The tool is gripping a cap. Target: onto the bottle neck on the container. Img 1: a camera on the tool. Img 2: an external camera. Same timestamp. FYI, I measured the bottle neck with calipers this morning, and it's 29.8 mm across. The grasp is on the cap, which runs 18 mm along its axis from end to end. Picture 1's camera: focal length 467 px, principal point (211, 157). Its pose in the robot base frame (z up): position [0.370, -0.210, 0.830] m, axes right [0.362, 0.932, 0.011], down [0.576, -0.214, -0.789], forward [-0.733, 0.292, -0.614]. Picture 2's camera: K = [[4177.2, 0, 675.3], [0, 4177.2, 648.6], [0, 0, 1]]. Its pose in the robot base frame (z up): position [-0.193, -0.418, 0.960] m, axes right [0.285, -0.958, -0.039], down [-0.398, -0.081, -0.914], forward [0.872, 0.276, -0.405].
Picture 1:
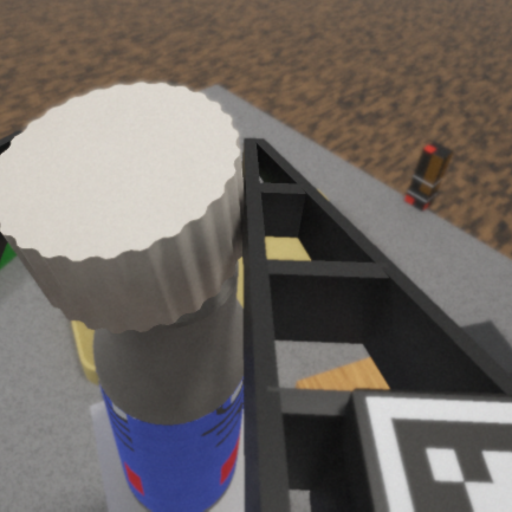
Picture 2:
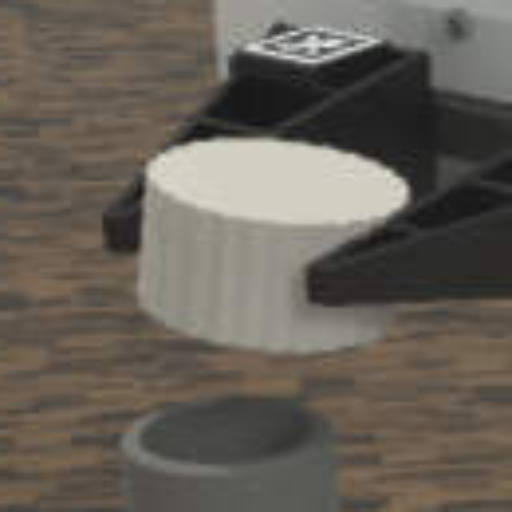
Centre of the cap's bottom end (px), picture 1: (142, 232)
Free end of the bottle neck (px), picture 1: (166, 262)
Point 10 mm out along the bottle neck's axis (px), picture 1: (164, 228)
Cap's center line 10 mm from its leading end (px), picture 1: (128, 192)
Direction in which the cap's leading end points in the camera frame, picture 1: [0.12, 0.72, 0.68]
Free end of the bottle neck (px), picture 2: (226, 432)
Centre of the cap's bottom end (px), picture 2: (268, 305)
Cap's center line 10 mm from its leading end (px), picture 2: (274, 237)
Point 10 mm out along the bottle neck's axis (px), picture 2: (220, 364)
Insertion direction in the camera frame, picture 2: [0.04, 0.91, 0.40]
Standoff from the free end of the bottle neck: 16.9 mm
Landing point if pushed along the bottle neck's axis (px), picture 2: (277, 419)
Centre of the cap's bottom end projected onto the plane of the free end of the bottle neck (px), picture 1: (149, 292)

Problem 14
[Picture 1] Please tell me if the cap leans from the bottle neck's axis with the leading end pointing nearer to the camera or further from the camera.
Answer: Further

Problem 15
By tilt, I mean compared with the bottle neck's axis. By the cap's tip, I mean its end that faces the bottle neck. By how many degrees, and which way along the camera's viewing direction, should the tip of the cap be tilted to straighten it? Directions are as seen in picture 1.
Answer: 4° toward the camera

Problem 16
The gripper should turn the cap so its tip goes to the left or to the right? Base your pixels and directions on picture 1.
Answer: So the tip goes to the left.

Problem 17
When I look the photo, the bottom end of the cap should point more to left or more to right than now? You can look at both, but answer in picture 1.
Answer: left

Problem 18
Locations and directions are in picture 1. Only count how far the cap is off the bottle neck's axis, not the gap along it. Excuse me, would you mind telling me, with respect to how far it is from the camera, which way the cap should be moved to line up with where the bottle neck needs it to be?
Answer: Farther from the camera

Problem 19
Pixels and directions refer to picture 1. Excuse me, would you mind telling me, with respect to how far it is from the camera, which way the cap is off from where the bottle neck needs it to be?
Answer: Too near the camera
